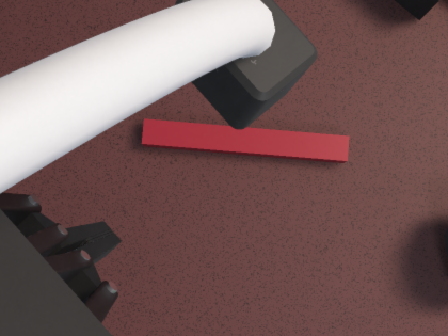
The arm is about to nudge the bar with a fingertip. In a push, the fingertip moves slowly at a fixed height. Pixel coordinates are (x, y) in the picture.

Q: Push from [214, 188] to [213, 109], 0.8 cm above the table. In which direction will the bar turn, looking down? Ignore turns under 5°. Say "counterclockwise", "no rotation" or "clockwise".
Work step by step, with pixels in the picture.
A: In the picture, it goes mostly up.
The center of mass is at [244, 141].
The push's line passes left of the center of mass.
Pushing up, left of the center of mass, turns it clockwise.
Answer: clockwise
